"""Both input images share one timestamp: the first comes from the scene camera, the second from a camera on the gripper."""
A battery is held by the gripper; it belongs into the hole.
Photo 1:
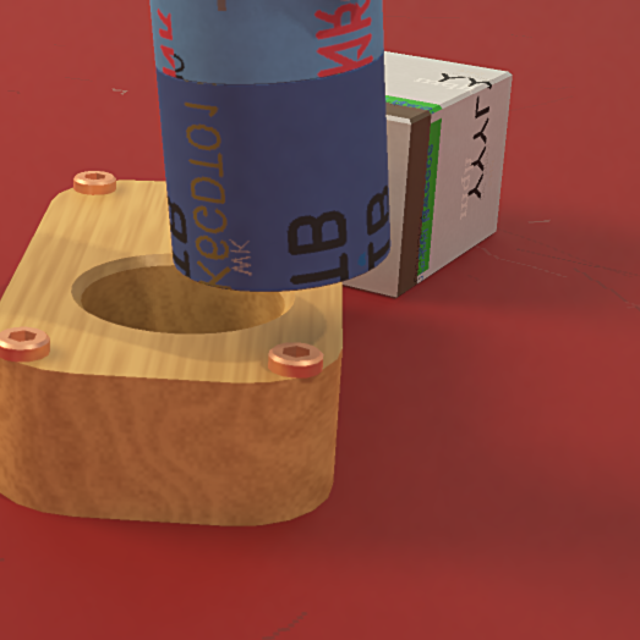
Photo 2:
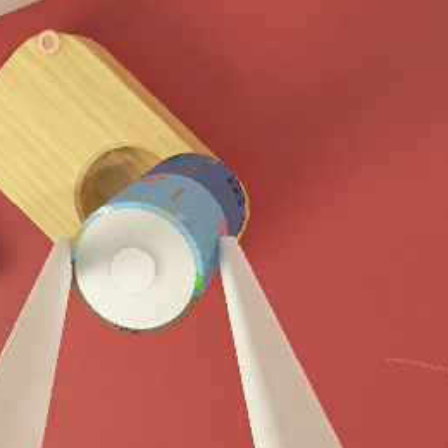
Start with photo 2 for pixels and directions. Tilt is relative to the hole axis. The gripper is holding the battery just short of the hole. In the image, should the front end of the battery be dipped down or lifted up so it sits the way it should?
down
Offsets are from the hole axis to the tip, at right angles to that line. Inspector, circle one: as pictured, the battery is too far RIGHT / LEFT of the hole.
Right
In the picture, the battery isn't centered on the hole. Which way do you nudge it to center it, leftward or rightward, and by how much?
Leftward, 18.1 mm
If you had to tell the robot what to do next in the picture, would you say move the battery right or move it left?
I'd say move it left.
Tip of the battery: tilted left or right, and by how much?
Right by 3.5°
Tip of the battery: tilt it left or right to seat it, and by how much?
Left by 3.5°
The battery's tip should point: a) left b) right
a
